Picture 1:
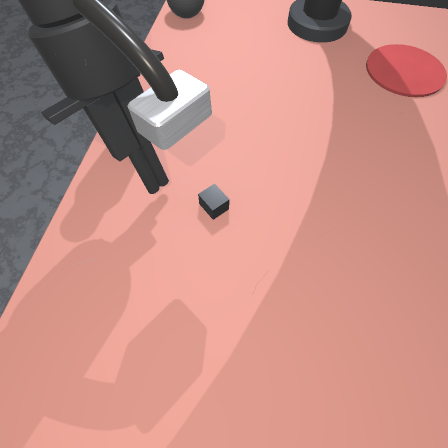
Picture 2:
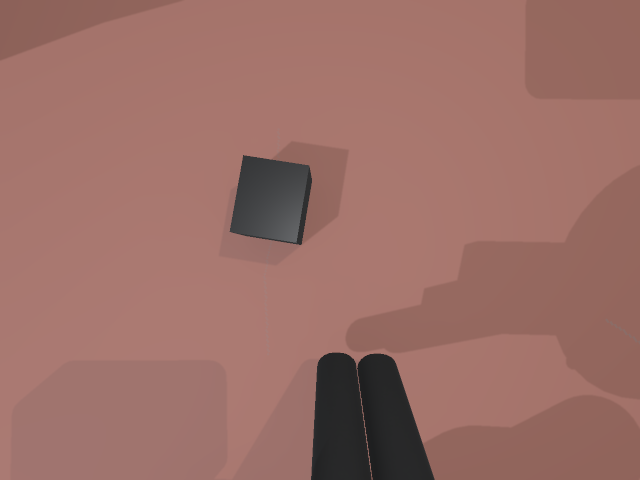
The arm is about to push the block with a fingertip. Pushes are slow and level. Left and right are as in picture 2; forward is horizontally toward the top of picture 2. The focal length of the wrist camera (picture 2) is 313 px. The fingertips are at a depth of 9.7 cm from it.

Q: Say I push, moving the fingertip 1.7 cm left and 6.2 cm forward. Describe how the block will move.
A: It slides, and turns counterclockwise by about 50° (seen from above).
